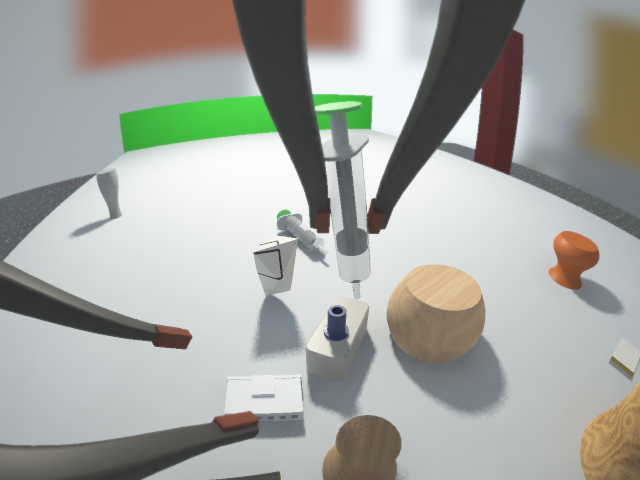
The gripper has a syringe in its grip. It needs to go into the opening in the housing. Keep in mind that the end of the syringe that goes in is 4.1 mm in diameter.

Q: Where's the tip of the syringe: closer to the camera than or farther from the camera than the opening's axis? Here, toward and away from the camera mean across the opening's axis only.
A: Closer
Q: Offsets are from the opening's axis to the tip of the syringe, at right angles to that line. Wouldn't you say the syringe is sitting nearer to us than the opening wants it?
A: Yes
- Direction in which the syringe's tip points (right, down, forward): [0.14, 0.83, 0.54]
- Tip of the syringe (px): x=357, y=297
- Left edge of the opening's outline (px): x=331, y=310
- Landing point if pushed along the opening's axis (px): x=355, y=313
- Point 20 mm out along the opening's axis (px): x=338, y=280
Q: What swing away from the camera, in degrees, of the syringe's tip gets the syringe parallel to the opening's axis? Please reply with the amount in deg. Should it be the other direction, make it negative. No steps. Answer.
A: -6.2
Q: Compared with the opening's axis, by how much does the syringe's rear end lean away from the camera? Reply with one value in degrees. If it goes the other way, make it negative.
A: -6.2
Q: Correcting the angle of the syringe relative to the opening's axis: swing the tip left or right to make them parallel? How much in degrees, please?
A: Left, 7.7°
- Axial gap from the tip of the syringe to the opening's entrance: 11.2 mm
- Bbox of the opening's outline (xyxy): [331, 306, 343, 314]
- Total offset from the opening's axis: 10.0 mm
